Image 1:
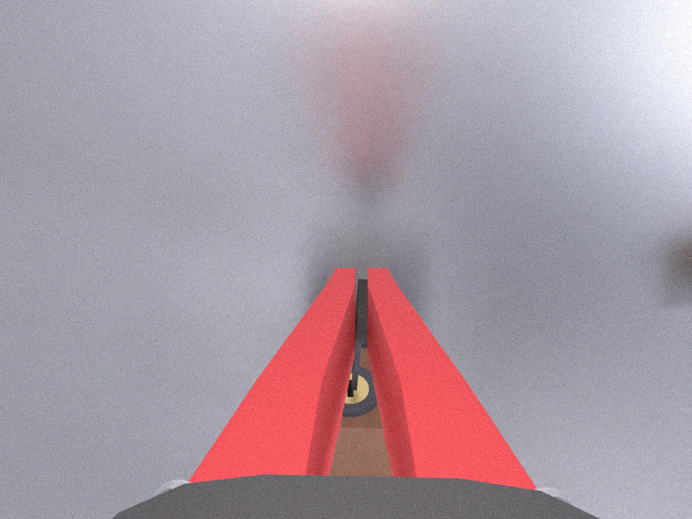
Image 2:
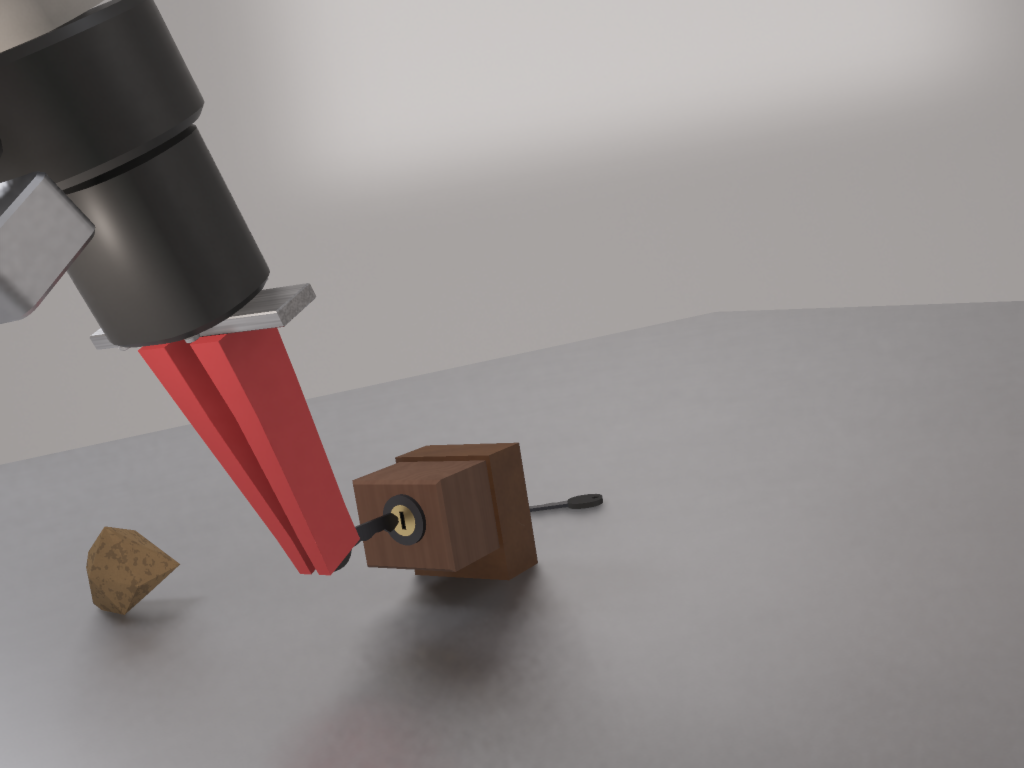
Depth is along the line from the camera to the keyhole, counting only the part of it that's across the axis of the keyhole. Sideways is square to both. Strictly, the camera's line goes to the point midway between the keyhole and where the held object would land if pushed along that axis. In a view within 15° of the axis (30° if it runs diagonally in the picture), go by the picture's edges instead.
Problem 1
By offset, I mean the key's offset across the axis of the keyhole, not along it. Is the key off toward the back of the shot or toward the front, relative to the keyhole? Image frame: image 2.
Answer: Toward the back

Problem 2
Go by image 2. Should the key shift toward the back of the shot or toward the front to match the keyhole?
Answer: Toward the front

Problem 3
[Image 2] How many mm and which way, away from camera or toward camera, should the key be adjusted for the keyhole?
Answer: 0.8 mm toward the camera.

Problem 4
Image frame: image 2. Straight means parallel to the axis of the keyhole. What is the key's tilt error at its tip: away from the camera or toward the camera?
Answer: The tip is off by 2° toward the camera.

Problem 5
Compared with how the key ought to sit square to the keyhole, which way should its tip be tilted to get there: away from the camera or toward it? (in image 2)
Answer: Away from the camera

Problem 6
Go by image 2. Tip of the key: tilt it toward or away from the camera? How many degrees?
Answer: Away, 2°

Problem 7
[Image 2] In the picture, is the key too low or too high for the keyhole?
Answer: It's too high in the picture.

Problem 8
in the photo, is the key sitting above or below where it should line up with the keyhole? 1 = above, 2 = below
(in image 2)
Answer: 1
